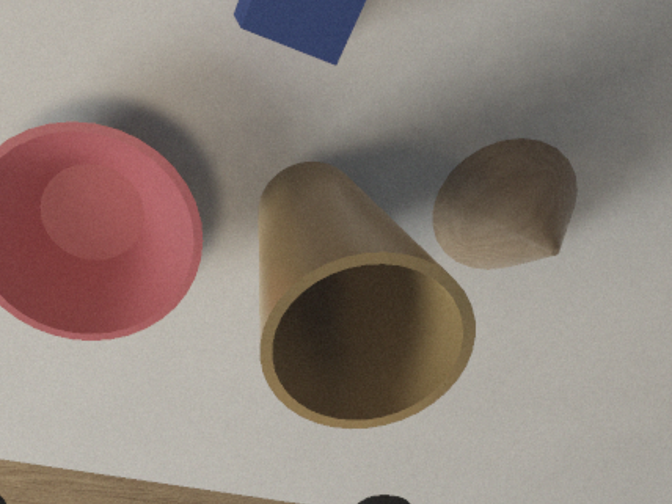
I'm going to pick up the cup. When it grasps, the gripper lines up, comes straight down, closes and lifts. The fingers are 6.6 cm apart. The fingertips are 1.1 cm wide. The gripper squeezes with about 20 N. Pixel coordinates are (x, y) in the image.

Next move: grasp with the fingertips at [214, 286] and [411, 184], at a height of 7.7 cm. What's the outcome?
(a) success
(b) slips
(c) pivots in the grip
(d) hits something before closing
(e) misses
b
